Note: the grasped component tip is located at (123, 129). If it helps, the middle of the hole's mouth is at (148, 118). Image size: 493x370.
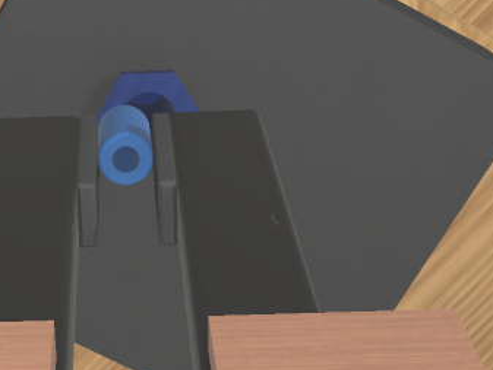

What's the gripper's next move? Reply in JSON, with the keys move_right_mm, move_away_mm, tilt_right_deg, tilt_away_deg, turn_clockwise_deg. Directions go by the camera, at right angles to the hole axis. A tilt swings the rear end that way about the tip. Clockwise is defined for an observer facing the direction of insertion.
{"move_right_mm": 4.1, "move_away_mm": 0.8, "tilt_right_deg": 0, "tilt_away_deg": 0, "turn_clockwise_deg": 0}
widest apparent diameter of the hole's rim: 55 px
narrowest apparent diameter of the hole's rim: 52 px
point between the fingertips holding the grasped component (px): (125, 142)
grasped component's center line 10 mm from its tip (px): (125, 150)
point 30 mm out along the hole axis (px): (158, 182)
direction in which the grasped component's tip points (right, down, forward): [0.01, -0.30, 0.95]
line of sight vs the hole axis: 17.0 degrees
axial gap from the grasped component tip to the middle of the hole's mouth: 7 mm
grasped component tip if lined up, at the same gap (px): (150, 131)
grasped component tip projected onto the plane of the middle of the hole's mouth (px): (122, 116)
